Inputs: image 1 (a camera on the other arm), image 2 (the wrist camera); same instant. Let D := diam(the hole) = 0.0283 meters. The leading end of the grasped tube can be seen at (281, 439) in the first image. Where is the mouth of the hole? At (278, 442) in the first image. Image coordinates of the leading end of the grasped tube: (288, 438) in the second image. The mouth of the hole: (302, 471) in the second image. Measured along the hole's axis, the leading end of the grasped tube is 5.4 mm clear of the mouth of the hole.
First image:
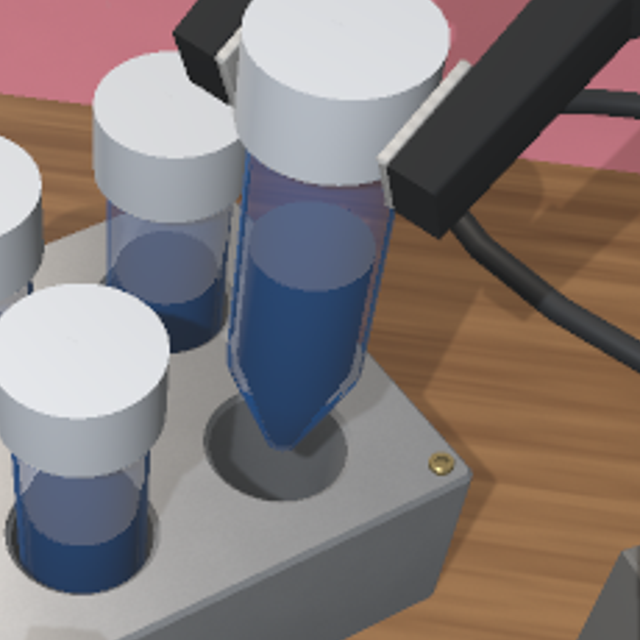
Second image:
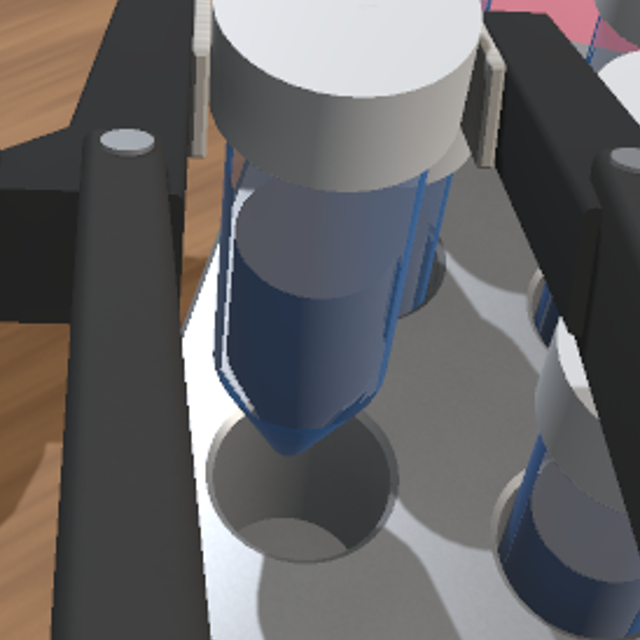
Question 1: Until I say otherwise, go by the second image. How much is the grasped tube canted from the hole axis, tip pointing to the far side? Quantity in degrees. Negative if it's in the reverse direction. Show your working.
If it were straight, the grasped tube would be seen about 32° from end-on
It's seen about 32° from end-on
Its rear end leans 32 - 32 = 0°
=> 0

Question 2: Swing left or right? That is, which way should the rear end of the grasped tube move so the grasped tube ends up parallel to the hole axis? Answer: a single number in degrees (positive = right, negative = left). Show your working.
Tip at (288, 438)
50 mm back along its center line: (316, 231)
If it were straight, that would be at (316, 231)
The difference has a component of 0.0 px left
At about 7.57 px/mm, that's 0.0 / 7.57 = 0.0 mm
Its rear end leans asin(0.0 / 50) = 0° that way
=> 0

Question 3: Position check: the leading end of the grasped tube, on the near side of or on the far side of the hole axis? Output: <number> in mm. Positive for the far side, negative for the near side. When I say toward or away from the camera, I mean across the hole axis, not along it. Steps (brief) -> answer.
The second image: tip at (288, 438), hole at (302, 471)
The first image: tip at (281, 439), hole at (278, 442)
Let g be the gap along the axis, d the offset away from the second image's camera, and s the offset to the right in the second image
s ≈ -2.9 mm
In the second image it looks 4.6 mm out along the axis: 0.51 g + 0.86 d + 0.01 s = 4.6
In the first image it looks 0.8 mm out along the axis: 0.66 g - 0.54 d + 0.52 s = 0.8
Solving: g = 5.3 mm, d = 2.2 mm
=> 2.2
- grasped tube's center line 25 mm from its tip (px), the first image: (295, 349)
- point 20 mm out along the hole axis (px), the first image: (289, 374)
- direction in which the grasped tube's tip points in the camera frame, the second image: [-0.10, 0.73, 0.68]
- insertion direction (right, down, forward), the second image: [-0.10, 0.73, 0.68]
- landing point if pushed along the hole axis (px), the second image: (286, 456)
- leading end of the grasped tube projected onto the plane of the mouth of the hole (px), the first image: (279, 456)
